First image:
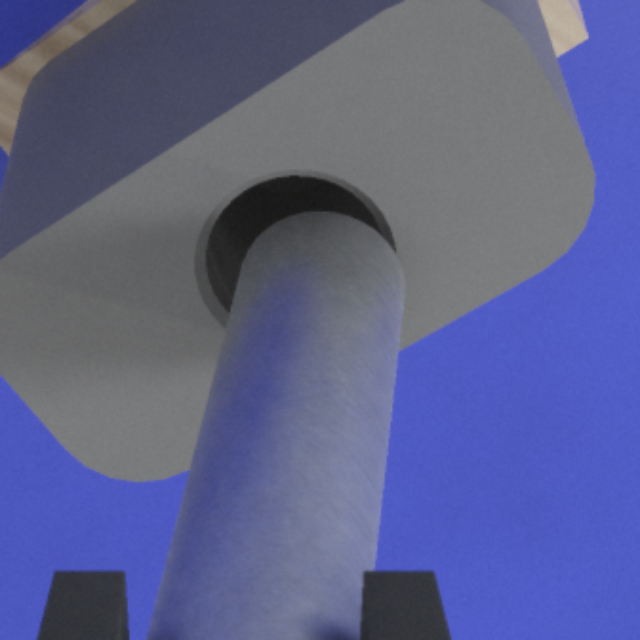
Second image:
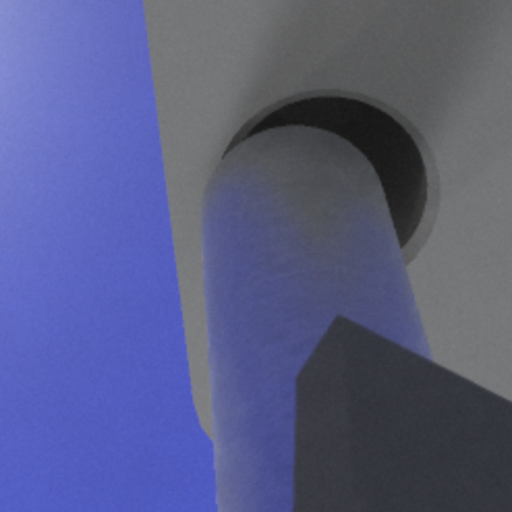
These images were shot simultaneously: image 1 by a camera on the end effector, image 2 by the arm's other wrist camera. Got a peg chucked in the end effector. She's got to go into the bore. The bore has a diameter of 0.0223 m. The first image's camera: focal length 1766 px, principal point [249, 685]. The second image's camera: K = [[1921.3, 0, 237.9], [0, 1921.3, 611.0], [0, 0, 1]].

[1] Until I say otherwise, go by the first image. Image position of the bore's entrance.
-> [295, 265]
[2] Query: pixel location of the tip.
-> [321, 288]
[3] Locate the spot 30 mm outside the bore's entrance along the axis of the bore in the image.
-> [300, 395]
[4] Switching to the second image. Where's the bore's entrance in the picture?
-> [327, 197]
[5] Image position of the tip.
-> [293, 216]
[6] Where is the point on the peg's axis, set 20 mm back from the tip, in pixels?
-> [305, 287]
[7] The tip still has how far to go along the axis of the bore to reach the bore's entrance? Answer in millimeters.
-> 1.4 mm
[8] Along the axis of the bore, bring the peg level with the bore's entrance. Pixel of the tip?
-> [293, 211]
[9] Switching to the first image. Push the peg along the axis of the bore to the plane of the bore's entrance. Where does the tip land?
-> [321, 283]
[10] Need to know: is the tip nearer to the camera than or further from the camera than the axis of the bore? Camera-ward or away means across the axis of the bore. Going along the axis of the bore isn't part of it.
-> Further
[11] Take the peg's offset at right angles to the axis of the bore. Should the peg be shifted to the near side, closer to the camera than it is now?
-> Yes
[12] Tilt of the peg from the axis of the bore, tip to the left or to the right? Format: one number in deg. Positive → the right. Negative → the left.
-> 7
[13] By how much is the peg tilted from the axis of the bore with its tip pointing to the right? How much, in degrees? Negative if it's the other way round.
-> 7
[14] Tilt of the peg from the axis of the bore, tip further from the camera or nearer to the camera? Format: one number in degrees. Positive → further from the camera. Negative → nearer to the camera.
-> 1
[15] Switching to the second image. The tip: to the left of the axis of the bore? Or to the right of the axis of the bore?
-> Left
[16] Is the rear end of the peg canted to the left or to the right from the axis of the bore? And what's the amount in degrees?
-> 4 deg right
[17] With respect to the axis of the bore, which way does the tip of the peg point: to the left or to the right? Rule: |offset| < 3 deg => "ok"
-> Left
